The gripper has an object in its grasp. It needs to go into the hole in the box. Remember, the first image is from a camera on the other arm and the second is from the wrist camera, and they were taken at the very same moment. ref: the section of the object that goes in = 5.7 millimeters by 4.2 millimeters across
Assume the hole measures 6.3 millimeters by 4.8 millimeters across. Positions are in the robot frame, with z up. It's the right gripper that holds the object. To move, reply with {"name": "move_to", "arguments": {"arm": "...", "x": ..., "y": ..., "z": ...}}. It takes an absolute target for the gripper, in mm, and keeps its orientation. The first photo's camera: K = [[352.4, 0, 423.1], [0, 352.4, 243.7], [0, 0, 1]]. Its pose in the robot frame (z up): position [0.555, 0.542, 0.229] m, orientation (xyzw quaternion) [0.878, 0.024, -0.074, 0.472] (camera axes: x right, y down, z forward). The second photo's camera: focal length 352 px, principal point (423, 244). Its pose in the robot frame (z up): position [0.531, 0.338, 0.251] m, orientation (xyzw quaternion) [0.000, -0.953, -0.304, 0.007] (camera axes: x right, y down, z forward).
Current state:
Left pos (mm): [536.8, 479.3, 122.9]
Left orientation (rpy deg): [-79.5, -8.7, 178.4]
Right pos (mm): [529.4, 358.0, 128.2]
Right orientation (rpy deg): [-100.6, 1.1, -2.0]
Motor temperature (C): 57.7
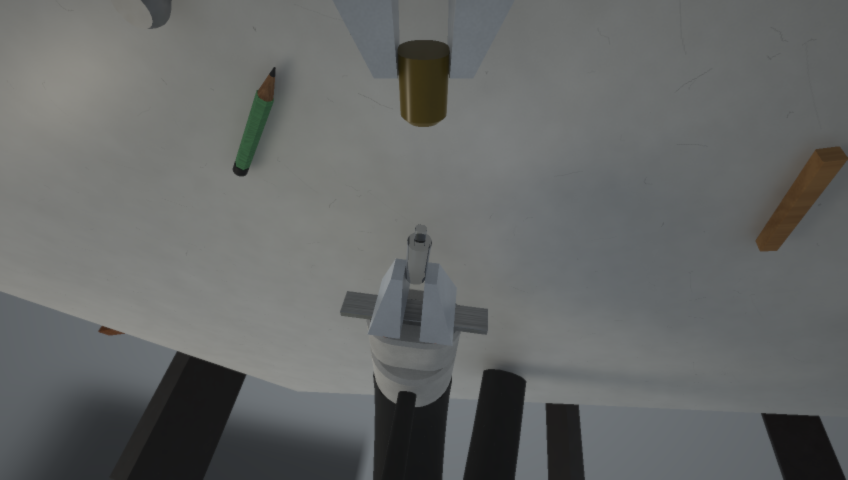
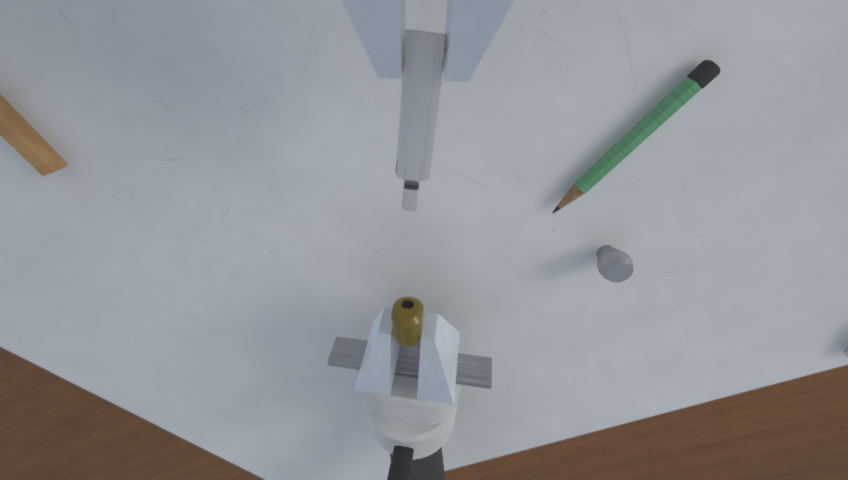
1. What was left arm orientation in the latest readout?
[-79.5, -8.7, 178.4]
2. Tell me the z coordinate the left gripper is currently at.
122.9
